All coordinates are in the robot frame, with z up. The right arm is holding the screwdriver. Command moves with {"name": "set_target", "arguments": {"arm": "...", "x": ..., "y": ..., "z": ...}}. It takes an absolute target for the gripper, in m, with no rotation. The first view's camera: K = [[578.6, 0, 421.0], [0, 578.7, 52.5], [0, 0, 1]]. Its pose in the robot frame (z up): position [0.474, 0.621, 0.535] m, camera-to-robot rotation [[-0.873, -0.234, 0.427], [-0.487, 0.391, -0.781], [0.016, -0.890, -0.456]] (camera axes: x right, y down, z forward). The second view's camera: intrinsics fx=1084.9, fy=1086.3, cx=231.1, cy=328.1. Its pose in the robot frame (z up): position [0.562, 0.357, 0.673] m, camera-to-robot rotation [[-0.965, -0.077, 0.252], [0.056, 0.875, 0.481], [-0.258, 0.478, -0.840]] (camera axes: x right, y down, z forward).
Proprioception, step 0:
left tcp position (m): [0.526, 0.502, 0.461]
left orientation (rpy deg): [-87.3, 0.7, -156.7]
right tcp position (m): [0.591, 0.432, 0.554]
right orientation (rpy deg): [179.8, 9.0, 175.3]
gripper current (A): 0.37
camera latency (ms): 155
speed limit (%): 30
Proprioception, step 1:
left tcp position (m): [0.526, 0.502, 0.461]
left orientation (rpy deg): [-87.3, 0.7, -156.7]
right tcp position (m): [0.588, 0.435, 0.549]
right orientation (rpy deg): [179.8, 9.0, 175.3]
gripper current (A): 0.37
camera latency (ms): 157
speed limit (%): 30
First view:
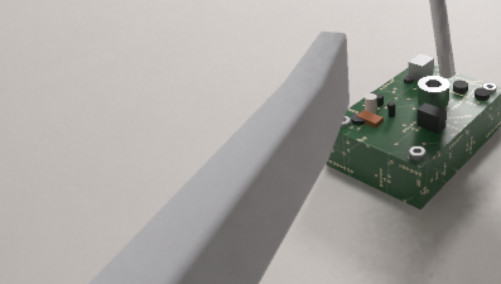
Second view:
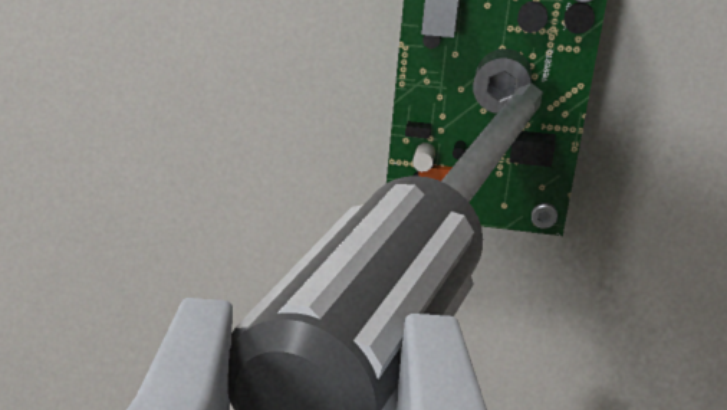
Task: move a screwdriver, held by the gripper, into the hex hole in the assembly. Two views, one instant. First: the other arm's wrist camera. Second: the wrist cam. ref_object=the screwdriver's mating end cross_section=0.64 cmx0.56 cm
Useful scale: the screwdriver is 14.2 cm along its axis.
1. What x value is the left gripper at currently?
0.526 m
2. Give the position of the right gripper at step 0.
[0.591, 0.432, 0.554]
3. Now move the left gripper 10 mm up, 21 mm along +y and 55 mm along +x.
{"name": "set_target", "arguments": {"arm": "left", "x": 0.581, "y": 0.523, "z": 0.471}}
